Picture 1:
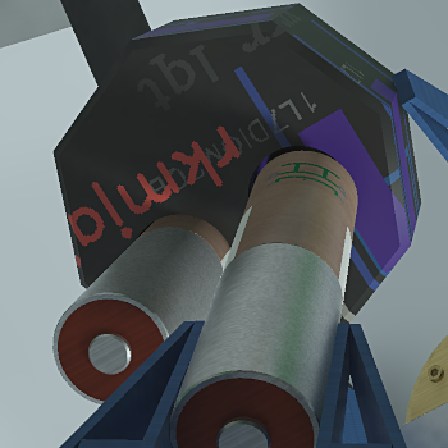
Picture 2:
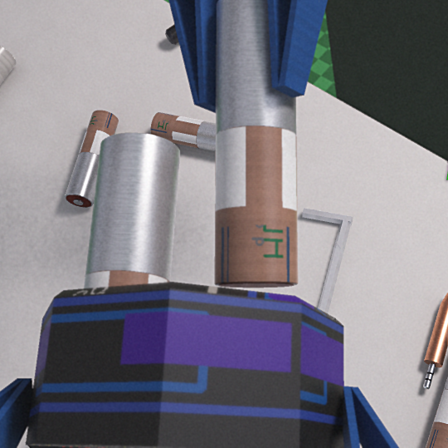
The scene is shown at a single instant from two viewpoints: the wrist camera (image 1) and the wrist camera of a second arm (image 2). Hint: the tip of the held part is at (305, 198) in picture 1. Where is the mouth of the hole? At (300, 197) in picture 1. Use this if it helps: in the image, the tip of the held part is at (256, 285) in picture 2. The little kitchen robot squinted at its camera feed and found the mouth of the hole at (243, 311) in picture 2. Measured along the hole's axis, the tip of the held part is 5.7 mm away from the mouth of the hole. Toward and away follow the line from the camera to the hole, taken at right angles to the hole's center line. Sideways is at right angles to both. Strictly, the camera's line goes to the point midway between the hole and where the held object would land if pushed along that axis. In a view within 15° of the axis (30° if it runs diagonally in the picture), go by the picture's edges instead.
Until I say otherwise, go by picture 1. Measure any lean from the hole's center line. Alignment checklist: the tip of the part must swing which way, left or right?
right

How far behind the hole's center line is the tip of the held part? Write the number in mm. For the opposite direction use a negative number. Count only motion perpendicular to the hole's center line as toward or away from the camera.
-2

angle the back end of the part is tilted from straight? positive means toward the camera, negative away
-6°

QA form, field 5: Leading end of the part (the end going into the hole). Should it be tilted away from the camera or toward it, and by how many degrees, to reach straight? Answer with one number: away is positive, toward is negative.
6°
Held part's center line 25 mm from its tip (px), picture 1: (287, 269)
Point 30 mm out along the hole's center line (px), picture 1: (265, 253)
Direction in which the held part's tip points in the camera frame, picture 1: [0.00, -0.34, 0.94]
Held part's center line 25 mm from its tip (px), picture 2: (256, 173)
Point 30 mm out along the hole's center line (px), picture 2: (249, 180)
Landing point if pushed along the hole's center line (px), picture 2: (255, 311)
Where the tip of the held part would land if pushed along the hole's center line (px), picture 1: (310, 188)

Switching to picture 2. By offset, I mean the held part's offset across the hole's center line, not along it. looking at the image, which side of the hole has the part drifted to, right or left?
right

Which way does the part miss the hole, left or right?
right

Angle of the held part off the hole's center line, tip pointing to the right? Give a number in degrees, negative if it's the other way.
+2
